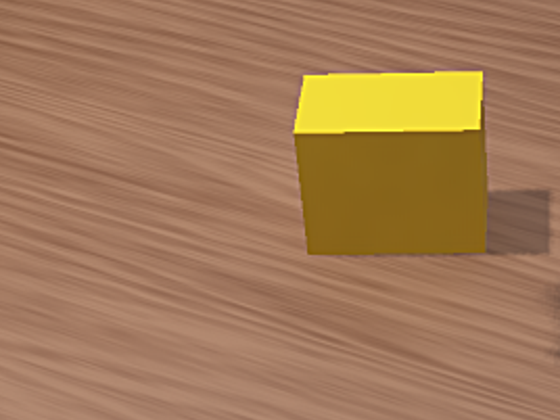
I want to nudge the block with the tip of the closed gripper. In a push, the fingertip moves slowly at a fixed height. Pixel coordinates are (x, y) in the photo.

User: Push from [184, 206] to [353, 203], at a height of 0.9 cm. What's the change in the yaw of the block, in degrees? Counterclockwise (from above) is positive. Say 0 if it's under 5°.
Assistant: 0
